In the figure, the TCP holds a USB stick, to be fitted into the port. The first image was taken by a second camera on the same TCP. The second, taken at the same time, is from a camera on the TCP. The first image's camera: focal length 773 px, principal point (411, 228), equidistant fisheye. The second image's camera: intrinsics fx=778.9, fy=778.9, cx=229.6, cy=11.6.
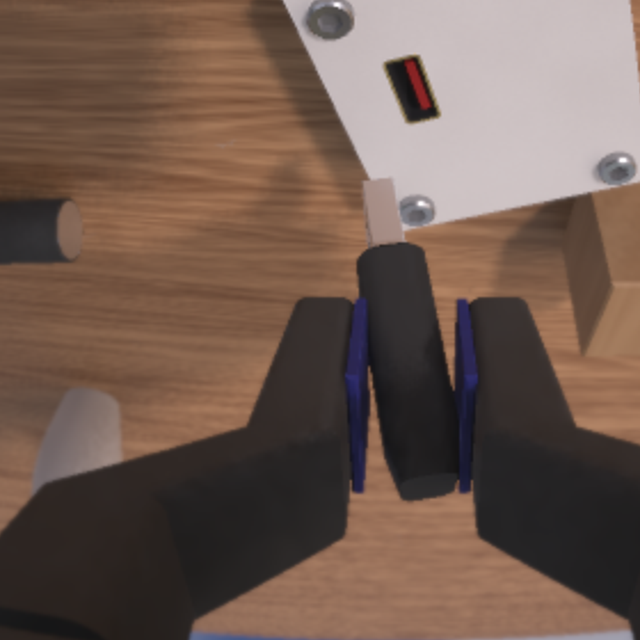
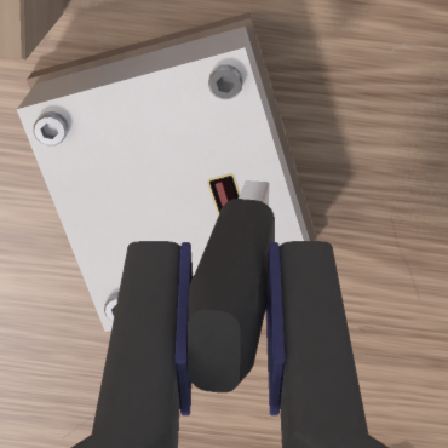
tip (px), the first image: (378, 202)
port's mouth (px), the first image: (412, 90)
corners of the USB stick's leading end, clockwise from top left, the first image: (361, 179), (393, 175), (393, 223), (364, 227)
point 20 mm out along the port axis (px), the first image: (416, 185)
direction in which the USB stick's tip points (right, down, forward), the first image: [-0.16, -0.82, 0.55]
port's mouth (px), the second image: (229, 204)
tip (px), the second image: (256, 211)
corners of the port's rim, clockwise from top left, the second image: (208, 180), (232, 174), (249, 227), (225, 233)
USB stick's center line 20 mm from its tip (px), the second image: (240, 265)
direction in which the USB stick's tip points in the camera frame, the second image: [0.16, -0.17, 0.97]
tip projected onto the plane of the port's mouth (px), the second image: (255, 170)
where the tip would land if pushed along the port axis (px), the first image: (378, 128)
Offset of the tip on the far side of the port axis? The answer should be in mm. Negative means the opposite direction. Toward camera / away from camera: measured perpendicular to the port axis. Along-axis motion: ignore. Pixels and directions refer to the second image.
-8
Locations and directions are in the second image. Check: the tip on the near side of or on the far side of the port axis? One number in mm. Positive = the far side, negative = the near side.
-8
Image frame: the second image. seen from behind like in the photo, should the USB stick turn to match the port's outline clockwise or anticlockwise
anticlockwise
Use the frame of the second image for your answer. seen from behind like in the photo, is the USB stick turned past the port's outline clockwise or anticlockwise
clockwise
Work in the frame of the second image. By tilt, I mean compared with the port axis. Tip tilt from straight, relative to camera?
6° away from the camera.
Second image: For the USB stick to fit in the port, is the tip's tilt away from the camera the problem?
Yes
